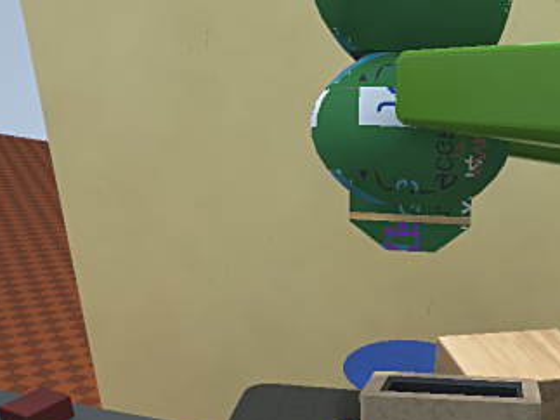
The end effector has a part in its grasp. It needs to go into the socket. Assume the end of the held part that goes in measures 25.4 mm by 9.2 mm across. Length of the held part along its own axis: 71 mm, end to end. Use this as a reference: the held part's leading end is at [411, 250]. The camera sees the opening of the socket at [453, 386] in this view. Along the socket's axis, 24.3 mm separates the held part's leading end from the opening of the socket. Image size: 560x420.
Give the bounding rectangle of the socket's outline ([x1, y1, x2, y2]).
[385, 376, 518, 396]
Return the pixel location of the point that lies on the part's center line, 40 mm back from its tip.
[414, 49]
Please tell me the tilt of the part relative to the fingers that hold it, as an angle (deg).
90°
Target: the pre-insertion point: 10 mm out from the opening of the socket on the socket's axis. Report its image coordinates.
[455, 337]
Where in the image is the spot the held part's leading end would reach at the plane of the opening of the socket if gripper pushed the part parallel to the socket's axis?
[409, 357]
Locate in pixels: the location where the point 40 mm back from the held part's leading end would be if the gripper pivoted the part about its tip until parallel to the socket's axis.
[414, 49]
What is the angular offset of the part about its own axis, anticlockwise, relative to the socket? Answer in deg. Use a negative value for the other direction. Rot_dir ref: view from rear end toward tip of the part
+4
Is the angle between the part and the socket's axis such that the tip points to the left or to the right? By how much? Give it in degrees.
0°
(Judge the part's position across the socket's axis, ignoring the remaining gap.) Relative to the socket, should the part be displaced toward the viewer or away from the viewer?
Toward the viewer
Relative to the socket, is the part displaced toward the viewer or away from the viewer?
Away from the viewer
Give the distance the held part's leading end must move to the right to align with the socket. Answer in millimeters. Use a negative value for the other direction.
+9.6
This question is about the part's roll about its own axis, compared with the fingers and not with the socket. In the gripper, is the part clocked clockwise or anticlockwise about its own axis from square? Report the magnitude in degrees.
clockwise, 1°
